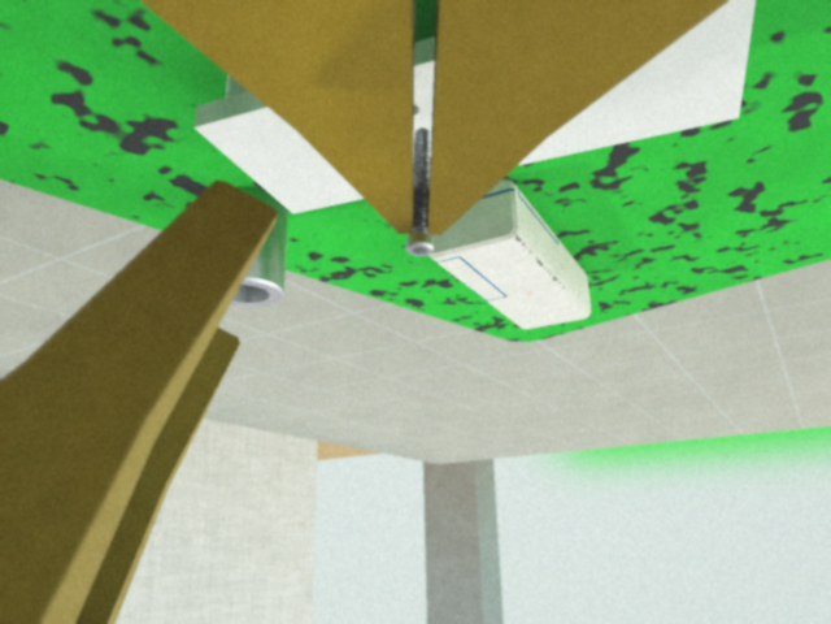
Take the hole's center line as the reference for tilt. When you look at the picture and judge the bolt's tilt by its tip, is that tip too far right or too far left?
The tip is too far right.
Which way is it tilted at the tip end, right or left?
right
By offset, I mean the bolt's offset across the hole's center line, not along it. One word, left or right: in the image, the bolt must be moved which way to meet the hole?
left
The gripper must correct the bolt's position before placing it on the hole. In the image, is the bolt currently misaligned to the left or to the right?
To the right
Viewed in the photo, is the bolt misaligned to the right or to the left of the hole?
Right
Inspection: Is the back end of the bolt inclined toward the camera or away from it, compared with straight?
The back end is inclined 3° toward the camera.
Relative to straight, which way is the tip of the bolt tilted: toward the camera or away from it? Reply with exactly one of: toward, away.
away
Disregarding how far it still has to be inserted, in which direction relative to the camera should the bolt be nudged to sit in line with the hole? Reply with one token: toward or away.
away
